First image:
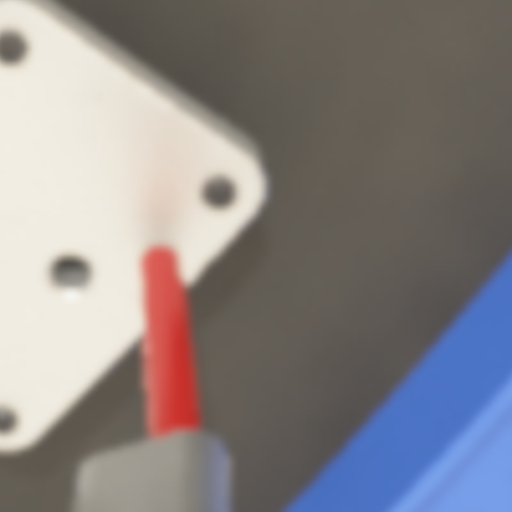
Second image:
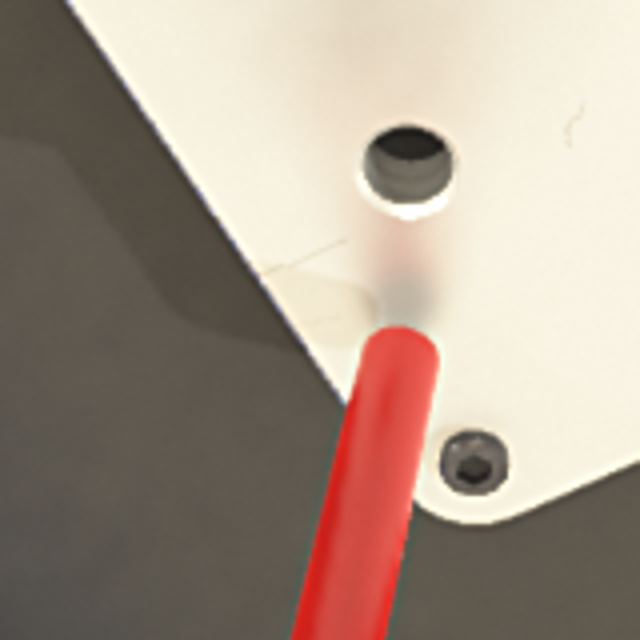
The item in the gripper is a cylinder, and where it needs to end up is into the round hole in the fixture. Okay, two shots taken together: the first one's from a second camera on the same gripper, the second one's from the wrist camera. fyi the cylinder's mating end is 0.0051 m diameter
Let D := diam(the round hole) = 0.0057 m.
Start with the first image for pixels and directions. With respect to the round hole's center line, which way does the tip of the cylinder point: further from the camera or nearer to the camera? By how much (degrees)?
nearer, 4.3 deg

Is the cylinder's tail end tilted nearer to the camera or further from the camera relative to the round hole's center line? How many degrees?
further, 4.3 deg

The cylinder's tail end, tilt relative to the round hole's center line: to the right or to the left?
right

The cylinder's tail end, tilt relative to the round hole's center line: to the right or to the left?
right

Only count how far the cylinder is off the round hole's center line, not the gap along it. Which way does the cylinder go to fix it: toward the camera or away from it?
Away from the camera, 4.5 mm.

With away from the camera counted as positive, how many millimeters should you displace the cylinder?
4.5 mm

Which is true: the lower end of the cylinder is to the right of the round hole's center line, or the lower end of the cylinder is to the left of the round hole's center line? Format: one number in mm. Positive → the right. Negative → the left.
10.8
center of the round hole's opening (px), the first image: (70, 274)
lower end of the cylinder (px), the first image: (159, 261)
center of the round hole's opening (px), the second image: (407, 170)
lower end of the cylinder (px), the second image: (400, 360)
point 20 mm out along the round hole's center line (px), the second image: (395, 342)
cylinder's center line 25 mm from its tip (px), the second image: (347, 596)
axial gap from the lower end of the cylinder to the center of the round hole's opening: 3.4 mm
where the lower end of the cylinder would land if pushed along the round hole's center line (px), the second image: (402, 331)
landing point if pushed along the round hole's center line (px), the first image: (159, 247)

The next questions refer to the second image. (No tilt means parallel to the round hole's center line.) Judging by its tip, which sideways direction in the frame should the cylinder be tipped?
Left
